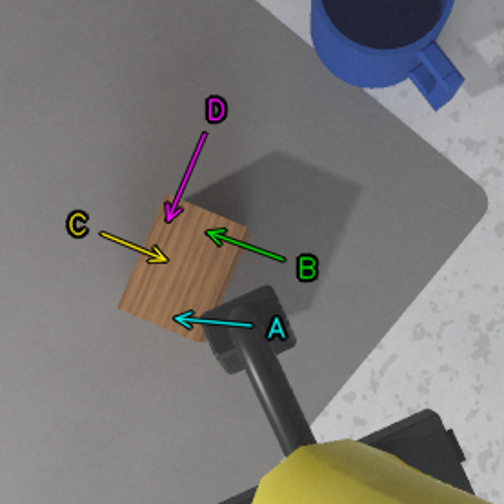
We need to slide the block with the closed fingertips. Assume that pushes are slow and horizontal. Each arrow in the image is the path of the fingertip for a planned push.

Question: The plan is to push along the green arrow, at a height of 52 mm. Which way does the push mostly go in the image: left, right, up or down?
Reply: left

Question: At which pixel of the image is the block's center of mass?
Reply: (186, 270)

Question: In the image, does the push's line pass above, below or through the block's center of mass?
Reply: Above it

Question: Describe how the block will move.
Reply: It slides, and turns counterclockwise by about 30° (seen from above).
